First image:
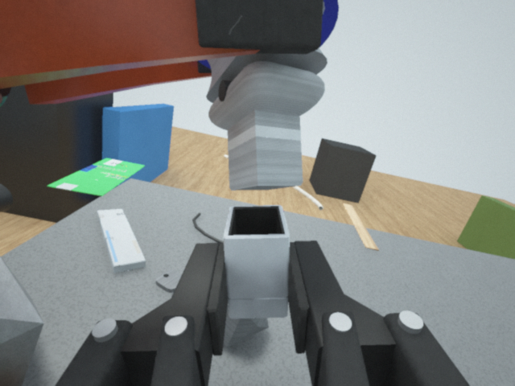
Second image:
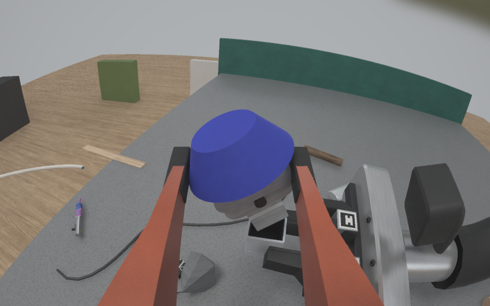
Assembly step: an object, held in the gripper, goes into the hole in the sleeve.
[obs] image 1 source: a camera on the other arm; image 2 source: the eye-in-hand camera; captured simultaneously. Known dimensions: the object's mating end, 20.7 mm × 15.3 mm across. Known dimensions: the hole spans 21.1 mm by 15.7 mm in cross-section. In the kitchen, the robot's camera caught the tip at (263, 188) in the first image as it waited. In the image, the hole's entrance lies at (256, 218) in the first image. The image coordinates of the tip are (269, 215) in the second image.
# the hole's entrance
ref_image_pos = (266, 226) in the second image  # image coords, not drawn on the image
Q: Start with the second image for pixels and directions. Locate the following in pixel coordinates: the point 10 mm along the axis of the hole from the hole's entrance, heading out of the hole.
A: (268, 219)
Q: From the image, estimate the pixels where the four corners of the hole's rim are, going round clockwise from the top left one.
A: (252, 214), (284, 219), (281, 239), (248, 234)
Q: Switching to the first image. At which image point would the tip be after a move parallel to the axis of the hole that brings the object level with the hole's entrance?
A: (264, 218)
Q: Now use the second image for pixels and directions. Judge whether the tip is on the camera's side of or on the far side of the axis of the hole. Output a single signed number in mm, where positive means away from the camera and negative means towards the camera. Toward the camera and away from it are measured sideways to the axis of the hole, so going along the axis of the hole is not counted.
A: 2.7
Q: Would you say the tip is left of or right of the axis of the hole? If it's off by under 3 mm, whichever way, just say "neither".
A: neither
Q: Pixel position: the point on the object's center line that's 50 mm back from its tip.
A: (239, 160)
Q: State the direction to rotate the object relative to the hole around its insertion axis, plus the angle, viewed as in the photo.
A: clockwise, 28°
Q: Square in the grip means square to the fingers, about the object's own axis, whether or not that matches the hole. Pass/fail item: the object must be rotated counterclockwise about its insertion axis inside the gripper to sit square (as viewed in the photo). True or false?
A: False
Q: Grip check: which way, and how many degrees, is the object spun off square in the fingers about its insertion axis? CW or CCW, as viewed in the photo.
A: CCW 16°
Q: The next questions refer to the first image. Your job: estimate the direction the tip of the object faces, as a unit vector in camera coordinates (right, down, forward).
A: [0.04, 1.00, -0.04]
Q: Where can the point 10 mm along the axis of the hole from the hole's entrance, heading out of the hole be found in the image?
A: (255, 190)
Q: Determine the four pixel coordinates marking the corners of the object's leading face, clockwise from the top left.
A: (231, 190), (258, 185), (301, 185), (268, 190)
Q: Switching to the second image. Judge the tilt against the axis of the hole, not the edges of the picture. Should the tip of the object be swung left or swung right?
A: It should be swung left.
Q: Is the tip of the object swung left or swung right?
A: It's swung right.
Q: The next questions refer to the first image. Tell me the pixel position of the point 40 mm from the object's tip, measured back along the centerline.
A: (258, 65)
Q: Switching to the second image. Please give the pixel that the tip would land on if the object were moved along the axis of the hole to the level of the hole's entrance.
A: (267, 223)
